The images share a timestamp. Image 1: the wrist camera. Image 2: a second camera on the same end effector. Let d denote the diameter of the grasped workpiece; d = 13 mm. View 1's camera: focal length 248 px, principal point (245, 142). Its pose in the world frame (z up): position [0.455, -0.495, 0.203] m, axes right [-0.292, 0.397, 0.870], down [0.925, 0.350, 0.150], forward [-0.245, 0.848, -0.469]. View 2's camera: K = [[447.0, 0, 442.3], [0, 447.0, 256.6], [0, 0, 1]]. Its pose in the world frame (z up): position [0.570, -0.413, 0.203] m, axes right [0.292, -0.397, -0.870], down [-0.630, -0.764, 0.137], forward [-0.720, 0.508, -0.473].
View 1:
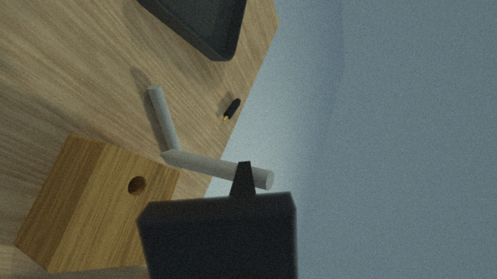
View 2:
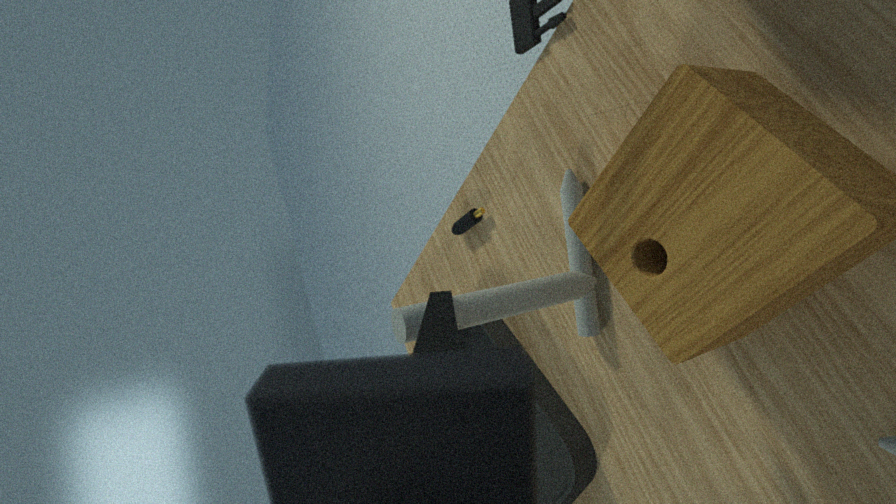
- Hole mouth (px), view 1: (137, 186)
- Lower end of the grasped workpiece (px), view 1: (161, 154)
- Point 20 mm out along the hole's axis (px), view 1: (155, 192)
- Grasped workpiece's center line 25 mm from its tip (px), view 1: (183, 160)
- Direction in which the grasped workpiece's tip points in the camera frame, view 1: [-0.87, -0.15, 0.47]
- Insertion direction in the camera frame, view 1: [-0.87, -0.15, 0.47]
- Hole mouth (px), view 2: (648, 258)
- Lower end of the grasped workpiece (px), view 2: (594, 280)
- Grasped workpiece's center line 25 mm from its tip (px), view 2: (553, 290)
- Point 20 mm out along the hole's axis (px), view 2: (614, 265)
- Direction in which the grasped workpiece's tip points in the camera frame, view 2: [0.87, -0.14, 0.47]
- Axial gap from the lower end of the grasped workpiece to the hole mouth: 0.2 mm
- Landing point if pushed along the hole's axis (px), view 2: (594, 280)
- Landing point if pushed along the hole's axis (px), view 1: (161, 154)

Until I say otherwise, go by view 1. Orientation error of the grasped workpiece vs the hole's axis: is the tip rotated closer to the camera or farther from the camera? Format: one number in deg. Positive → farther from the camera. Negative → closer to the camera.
0

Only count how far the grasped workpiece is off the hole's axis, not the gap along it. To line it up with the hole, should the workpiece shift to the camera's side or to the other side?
the camera's side

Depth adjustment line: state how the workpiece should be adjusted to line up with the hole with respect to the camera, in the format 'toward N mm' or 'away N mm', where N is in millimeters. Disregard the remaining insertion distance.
toward 11.8 mm

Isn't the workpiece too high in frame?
Yes

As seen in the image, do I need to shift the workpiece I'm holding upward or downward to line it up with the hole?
downward
